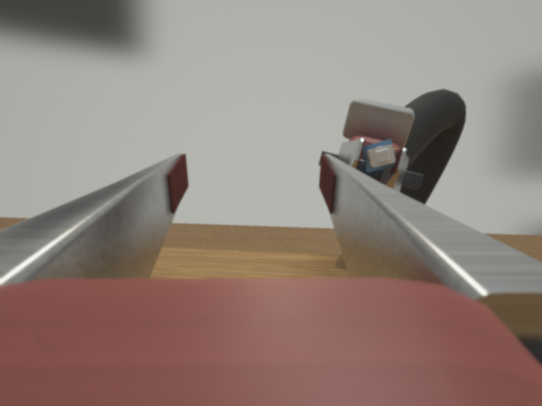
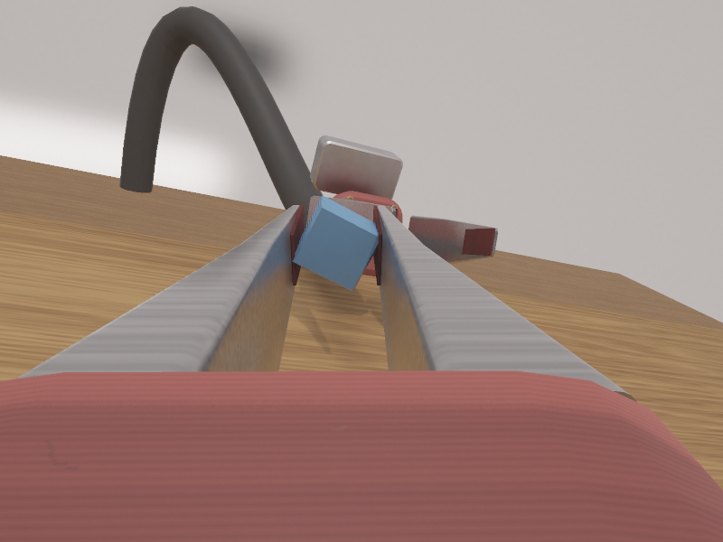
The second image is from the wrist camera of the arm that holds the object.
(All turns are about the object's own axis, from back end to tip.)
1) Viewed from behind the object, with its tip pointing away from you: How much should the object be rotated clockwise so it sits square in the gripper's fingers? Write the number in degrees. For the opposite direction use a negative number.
-28

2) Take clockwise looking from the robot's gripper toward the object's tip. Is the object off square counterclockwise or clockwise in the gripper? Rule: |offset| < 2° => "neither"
Clockwise

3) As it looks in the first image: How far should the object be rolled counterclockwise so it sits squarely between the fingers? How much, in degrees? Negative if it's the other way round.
-28

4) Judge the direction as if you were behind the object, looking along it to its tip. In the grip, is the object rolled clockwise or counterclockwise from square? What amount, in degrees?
28° clockwise

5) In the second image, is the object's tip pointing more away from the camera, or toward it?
Away
